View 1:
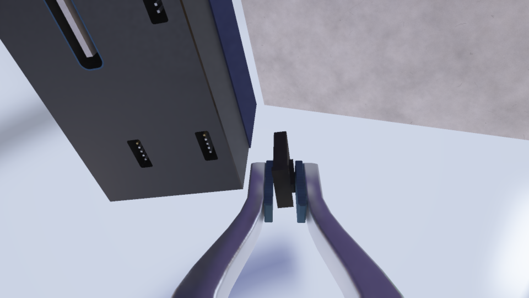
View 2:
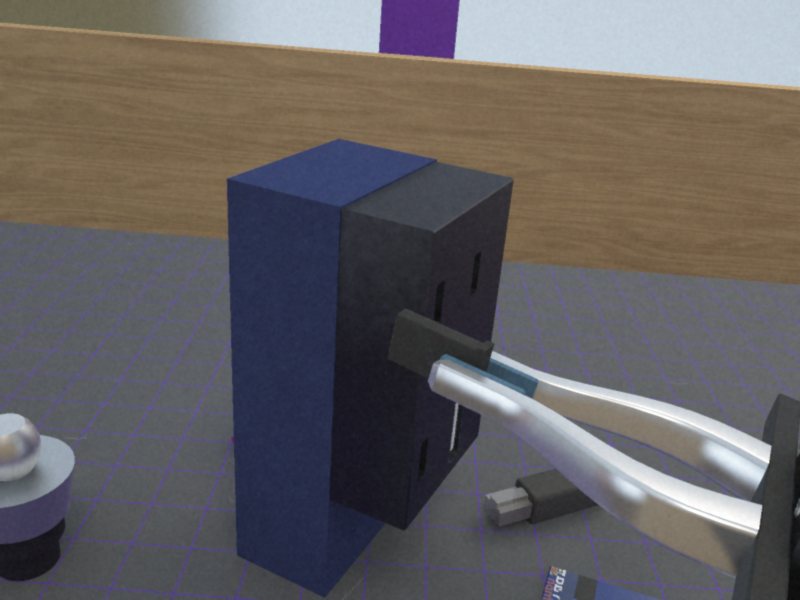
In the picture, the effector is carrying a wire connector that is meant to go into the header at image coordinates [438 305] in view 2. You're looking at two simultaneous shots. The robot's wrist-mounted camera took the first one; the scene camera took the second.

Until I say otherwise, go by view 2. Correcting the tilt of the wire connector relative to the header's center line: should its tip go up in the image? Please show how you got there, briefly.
Tip at (396, 333)
10 mm back along its center line: (431, 349)
If it were straight, that would be at (432, 345)
The difference has a component of 5.0 px down in the image
At about 4.16 px/mm, that's 5.0 / 4.16 = 1.2 mm
Its tail end leans asin(1.2 / 10) = 7° that way, so its tip points up in the image
Final answer: no

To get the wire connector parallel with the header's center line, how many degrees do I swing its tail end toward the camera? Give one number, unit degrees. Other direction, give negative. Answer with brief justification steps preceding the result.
If it were straight, the wire connector would be seen about 67° from end-on
It's seen about 69° from end-on
Its tail end leans 69 - 67 = 2° away from the camera, so its tip points toward the camera
Final answer: 2

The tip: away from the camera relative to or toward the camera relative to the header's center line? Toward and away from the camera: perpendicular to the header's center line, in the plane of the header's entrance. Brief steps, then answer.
View 2: tip at (396, 333), header at (438, 305)
View 1: tip at (282, 146), header at (206, 146)
Let g be the gap along the axis, d the offset away from view 2's camera, and s the offset downward in view 2
s ≈ 10.3 mm
In view 2 it looks -8.1 mm out along the axis: 0.94 g + 0.35 d - 0.01 s = -8.1
In view 1 it looks 25.7 mm across the axis (right is positive): -1.0 d = 25.7
Solving: g = 1.1 mm, d = -25.7 mm
Final answer: toward

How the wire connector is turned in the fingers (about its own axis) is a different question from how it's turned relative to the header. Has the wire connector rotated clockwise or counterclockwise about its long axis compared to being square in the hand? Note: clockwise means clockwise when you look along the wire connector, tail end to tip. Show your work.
Across its tip, its midline runs from (391, 356) to (401, 310)
Square in the fingers, that would run from (389, 357) to (402, 309)
So it's rolled about 8° counterclockwise
Final answer: counterclockwise

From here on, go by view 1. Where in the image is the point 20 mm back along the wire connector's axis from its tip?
(282, 181)

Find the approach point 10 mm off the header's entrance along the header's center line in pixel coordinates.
(201, 164)

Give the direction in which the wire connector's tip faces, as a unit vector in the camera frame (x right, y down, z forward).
[0.03, -0.54, 0.84]

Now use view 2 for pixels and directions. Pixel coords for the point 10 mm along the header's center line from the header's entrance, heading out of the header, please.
(472, 314)

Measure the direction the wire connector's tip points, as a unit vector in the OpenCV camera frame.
[-0.85, -0.37, 0.37]

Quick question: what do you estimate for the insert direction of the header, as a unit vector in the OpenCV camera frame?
[-0.88, -0.26, 0.39]

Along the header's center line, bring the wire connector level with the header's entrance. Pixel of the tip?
(392, 332)

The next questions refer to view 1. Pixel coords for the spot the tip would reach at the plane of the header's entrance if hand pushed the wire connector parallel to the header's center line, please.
(282, 145)

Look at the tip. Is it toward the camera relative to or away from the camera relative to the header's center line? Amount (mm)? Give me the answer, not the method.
toward, 6.1 mm
